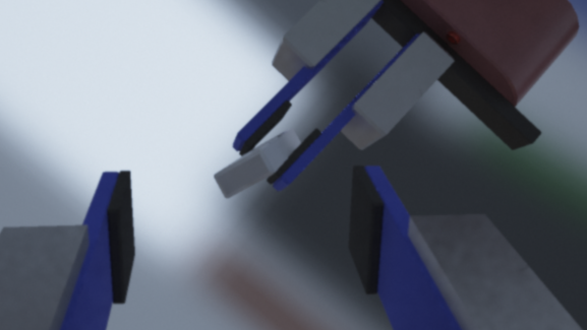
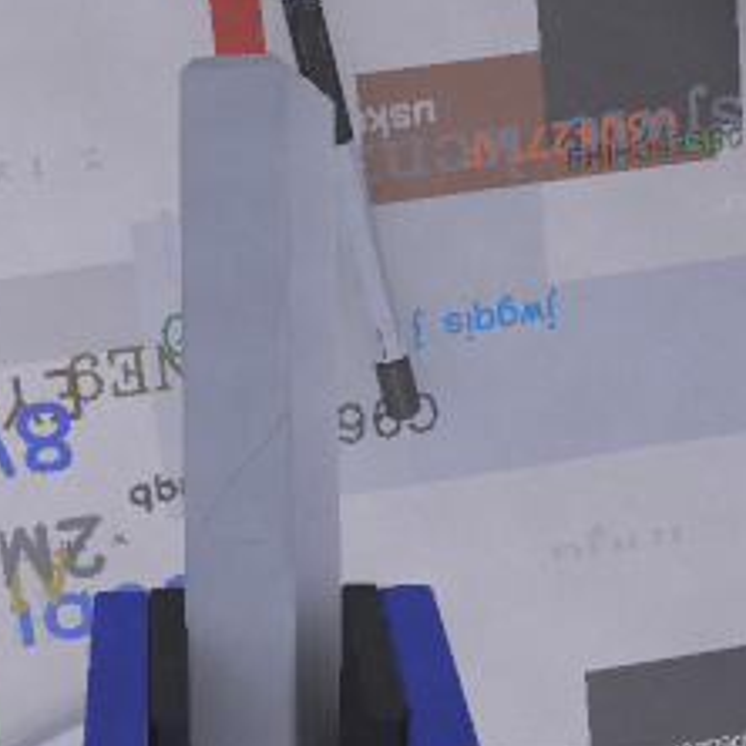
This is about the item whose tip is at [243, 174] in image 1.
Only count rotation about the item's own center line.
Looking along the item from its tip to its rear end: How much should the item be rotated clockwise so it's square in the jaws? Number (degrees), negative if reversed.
-17.2
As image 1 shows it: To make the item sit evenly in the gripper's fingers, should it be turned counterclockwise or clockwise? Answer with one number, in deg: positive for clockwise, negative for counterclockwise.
-17.2
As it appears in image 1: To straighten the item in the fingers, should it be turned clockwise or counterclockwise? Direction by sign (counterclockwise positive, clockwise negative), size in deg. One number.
+17.2
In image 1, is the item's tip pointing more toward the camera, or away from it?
Toward
